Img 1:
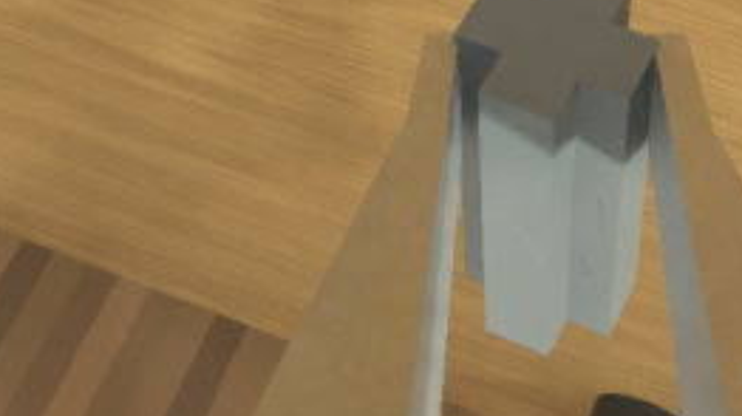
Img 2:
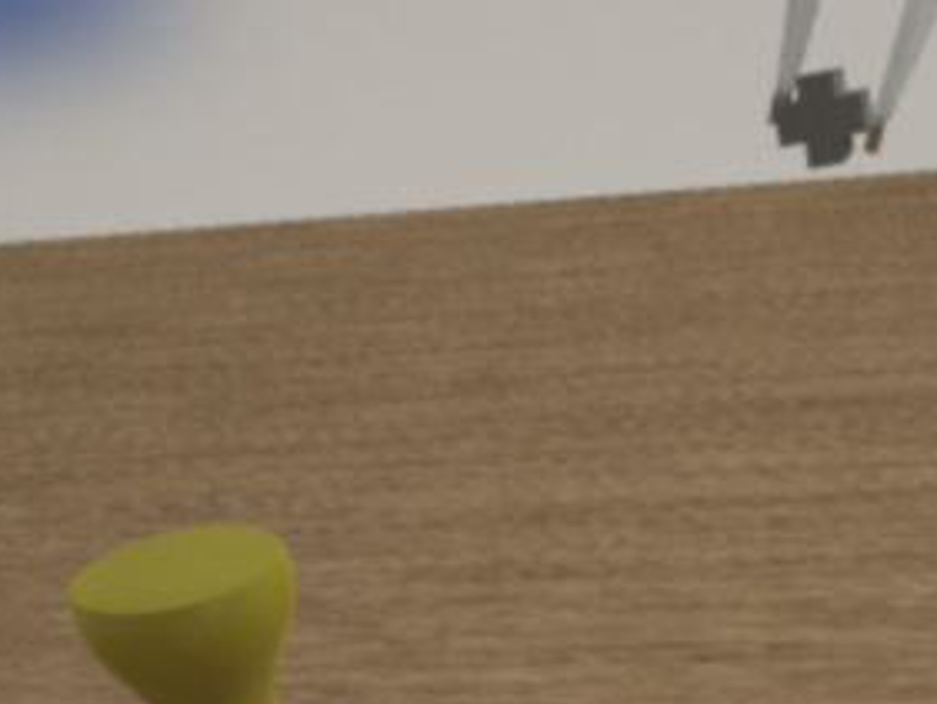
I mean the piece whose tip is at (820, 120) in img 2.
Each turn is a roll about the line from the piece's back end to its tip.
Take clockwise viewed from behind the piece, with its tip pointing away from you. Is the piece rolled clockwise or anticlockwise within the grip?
Clockwise
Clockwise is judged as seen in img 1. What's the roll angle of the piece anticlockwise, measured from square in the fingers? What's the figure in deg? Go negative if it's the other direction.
-25
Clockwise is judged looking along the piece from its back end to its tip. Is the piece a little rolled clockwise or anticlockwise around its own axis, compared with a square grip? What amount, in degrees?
25° clockwise
